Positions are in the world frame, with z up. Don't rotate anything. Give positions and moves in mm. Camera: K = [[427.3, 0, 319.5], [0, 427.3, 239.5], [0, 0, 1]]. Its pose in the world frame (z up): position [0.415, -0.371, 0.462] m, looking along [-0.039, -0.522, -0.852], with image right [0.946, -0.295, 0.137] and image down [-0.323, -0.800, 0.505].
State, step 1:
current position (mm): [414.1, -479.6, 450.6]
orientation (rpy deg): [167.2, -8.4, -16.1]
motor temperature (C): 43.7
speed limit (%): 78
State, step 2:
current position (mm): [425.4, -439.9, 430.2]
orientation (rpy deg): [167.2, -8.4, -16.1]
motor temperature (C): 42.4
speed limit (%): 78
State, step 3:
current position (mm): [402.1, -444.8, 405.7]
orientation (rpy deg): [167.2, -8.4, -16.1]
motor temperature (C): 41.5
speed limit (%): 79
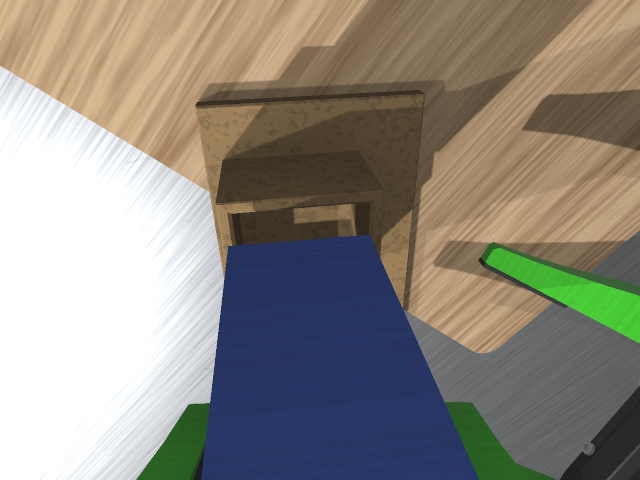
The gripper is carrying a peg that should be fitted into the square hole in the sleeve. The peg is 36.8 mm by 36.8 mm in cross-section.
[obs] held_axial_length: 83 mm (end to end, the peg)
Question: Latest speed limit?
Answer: 79%
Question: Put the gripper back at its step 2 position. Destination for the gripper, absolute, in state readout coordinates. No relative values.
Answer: [425.4, -439.9, 430.2]
